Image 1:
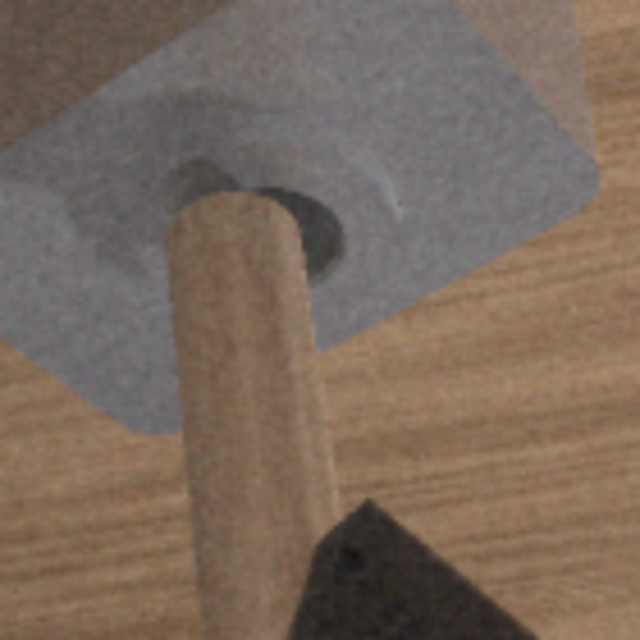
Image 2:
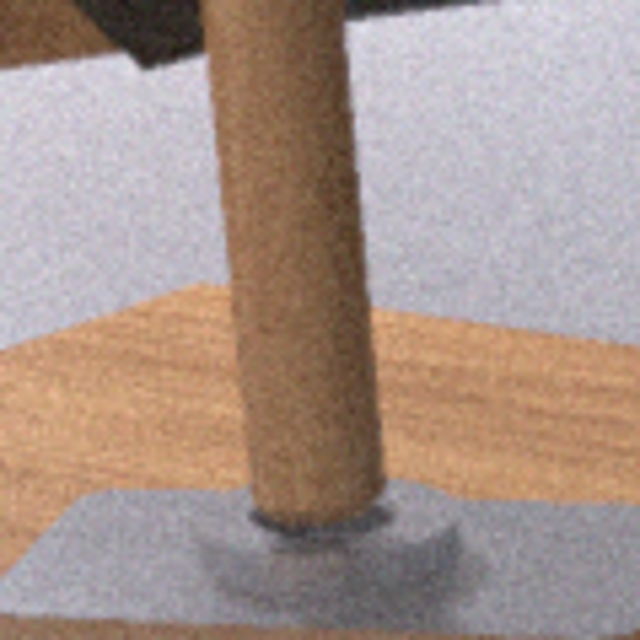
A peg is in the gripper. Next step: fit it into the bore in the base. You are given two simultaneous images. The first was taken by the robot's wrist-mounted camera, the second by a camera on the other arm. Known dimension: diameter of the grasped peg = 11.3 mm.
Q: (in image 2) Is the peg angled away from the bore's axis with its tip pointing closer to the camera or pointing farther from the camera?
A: Closer

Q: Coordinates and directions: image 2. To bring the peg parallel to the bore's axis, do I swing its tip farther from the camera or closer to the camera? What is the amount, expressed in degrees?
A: 3° farther

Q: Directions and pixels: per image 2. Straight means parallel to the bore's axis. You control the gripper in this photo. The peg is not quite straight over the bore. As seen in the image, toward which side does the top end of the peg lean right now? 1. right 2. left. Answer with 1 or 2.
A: 2

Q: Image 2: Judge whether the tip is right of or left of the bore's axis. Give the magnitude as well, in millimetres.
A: 0 mm

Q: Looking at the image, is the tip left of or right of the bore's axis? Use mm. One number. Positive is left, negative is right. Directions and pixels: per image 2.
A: 0

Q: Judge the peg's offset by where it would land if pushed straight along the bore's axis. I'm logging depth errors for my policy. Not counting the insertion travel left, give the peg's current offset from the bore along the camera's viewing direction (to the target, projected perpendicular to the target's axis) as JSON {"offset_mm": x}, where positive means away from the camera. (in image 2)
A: {"offset_mm": -4}

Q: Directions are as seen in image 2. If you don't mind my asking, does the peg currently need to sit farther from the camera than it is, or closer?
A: farther
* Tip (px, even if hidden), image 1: (231, 230)
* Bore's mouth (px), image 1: (270, 243)
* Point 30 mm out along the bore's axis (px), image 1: (275, 517)
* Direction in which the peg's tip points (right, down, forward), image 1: [-0.18, -0.82, 0.55]
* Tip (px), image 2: (321, 512)
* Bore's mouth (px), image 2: (325, 513)
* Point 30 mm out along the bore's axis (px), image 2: (314, 156)
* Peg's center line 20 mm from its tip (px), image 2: (298, 272)
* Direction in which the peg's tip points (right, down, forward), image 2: [0.11, 0.93, 0.35]
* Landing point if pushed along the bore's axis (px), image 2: (321, 529)
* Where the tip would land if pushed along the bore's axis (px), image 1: (231, 217)

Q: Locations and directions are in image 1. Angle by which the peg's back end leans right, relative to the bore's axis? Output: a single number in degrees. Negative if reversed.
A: 5
